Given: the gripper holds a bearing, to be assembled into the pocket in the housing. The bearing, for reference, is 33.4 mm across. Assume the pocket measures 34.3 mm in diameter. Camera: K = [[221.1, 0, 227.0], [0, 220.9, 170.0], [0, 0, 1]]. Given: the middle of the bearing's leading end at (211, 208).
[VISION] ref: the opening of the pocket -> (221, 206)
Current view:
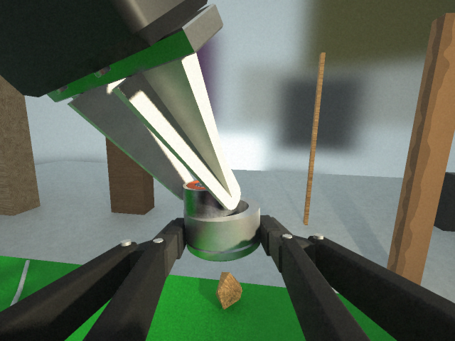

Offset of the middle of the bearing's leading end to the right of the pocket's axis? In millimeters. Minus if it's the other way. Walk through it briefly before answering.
Leading end at (211, 208), pocket at (221, 206)
Gap along the axis ≈ 0.1 mm
Pushed straight in, it lands at (211, 208)
Its miss has a component of 10.2 px left
Scale that way ≈ 1.59 px/mm
Offset = 10.2 / 1.59 = 6.4 mm
So: -6.4
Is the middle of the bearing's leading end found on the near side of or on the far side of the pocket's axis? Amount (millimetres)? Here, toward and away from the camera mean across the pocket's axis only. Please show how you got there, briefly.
Leading end at (211, 208), pocket at (221, 206)
Gap along the axis ≈ 0.1 mm
Pushed straight in, it lands at (211, 208)
Its miss has a component of 1.0 px to the near side
Scale that way ≈ 0.53 px/mm
Offset = 1.0 / 0.53 = 1.9 mm
So: near side, 1.9 mm
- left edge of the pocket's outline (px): (194, 208)
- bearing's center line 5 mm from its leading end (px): (211, 200)
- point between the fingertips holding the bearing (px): (212, 198)
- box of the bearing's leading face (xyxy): [184, 199, 238, 218]
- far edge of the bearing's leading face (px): (211, 200)
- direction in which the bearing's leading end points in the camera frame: [0.06, 0.98, 0.17]
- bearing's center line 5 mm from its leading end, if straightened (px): (211, 200)
